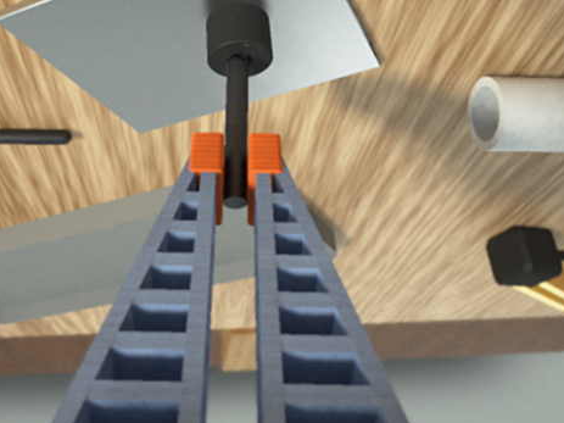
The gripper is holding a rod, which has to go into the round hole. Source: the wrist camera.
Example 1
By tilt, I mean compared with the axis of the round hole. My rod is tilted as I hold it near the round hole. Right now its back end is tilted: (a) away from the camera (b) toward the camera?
b

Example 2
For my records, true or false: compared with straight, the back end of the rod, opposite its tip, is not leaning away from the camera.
True

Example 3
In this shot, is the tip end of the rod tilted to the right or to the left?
It's tilted to the right.

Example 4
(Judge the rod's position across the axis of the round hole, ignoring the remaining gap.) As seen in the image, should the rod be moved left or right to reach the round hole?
Right

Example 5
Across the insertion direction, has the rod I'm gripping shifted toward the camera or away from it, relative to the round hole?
It has shifted toward the camera.

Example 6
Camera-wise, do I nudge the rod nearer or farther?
farther

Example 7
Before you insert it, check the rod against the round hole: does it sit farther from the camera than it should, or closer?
Closer
